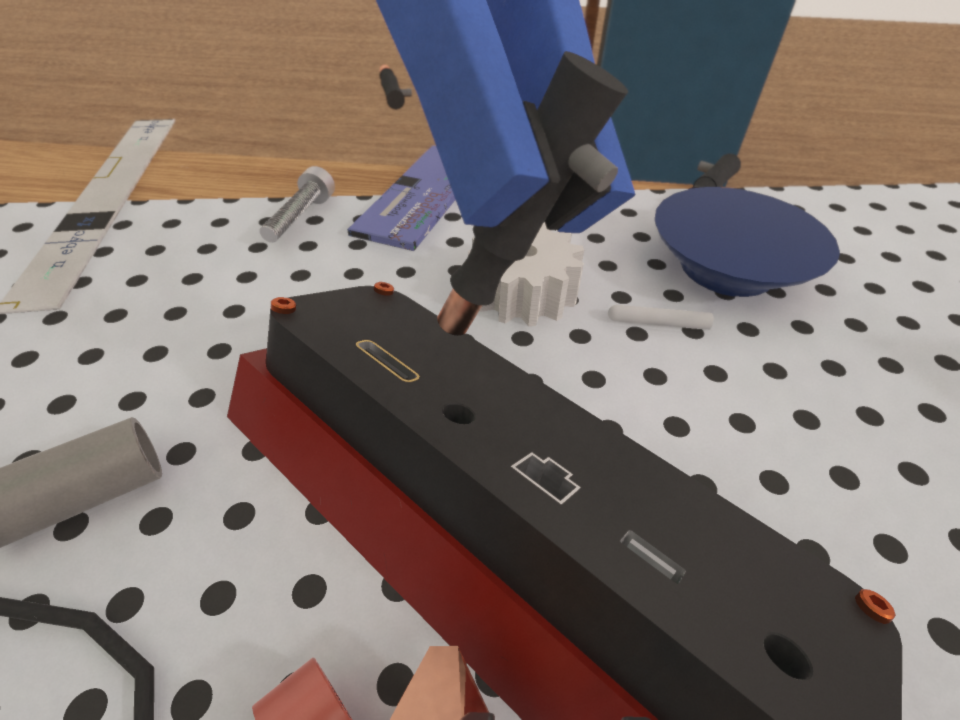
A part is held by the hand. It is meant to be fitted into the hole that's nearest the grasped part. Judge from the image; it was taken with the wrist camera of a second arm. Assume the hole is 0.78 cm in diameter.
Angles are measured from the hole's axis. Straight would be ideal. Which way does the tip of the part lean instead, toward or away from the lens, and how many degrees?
Away from the lens, 13°

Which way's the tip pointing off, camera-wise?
Away from the camera.

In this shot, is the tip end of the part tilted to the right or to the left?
It's tilted to the left.

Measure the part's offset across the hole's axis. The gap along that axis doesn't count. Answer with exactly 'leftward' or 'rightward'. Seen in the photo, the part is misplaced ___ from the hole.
leftward

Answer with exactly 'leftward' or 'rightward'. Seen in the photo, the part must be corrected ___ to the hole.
rightward

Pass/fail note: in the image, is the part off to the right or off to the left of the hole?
Off to the left

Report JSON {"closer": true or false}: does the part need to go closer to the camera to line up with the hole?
{"closer": true}
